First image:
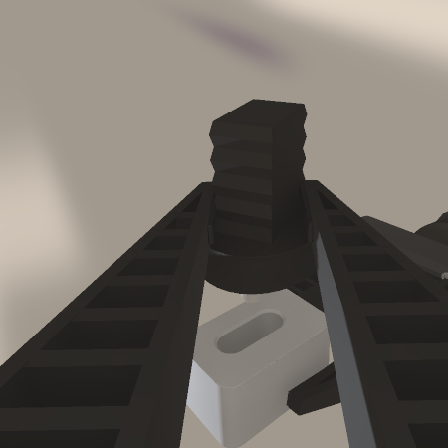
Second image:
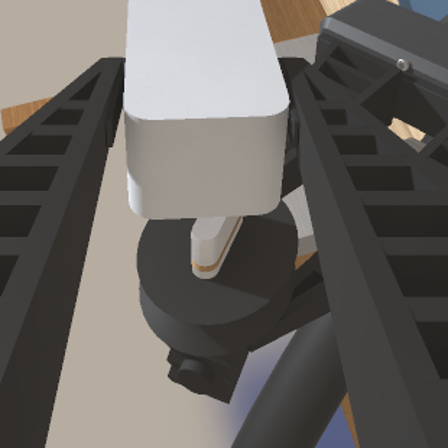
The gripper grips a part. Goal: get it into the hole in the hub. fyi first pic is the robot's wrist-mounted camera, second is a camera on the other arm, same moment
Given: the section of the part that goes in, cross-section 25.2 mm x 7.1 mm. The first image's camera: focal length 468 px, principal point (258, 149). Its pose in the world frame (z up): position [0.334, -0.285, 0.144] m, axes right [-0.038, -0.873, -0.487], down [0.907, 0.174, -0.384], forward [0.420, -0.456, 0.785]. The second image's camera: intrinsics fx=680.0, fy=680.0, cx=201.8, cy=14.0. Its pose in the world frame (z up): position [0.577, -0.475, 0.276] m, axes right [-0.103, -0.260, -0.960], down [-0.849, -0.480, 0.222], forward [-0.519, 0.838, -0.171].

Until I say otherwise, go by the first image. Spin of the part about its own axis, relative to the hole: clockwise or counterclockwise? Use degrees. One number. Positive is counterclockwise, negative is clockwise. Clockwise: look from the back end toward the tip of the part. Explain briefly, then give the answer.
Across its tip, its midline runs from (253, 279) to (271, 283)
Matched to the hole, that would run from (255, 277) to (268, 286)
So it's rolled about 27° counterclockwise
Answer: +27
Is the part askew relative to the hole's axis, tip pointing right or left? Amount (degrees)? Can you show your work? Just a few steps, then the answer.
Tip at (262, 281)
50 mm back along its center line: (261, 144)
If it were straight, that would be at (259, 143)
The difference has a component of 2.3 px right
At about 3.23 px/mm, that's 2.3 / 3.23 = 0.7 mm
Its back end leans asin(0.7 / 50) = 1° that way, so its tip points left
Answer: left, 1°
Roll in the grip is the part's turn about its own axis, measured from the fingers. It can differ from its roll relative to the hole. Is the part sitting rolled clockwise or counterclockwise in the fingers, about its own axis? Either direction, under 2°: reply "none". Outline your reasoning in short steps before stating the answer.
Across its tip, its midline runs from (253, 279) to (271, 283)
Square in the fingers, that would run from (252, 281) to (271, 281)
So it's rolled about 23° clockwise
Answer: clockwise
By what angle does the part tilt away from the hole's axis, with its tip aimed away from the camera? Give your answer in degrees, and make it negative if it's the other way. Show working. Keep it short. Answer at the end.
If it were straight, the part would be seen about 55° from end-on
It's seen about 54° from end-on
Its back end leans 55 - 54 = 1° towards the camera, so its tip points away from the camera
Answer: +1
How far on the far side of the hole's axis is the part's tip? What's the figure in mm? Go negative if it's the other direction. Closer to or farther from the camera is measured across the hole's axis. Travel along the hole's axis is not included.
-5.4
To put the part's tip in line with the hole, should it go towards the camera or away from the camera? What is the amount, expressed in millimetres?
away, 5.4 mm
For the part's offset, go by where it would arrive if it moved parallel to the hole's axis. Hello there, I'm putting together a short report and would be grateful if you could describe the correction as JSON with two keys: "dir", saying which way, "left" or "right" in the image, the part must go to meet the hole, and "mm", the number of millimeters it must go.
{"dir": "left", "mm": 4.5}
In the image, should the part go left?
Yes
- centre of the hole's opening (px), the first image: (250, 329)
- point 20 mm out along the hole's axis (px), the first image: (249, 283)
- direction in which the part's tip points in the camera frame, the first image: [0.01, 0.94, 0.34]
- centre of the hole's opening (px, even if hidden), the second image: (192, 132)
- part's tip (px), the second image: (218, 205)
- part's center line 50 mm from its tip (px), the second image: (218, 328)
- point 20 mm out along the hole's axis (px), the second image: (191, 193)
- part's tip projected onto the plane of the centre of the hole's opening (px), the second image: (221, 131)
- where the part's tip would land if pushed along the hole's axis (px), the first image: (263, 339)
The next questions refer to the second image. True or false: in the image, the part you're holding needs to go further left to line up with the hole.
True
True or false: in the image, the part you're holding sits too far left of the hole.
False
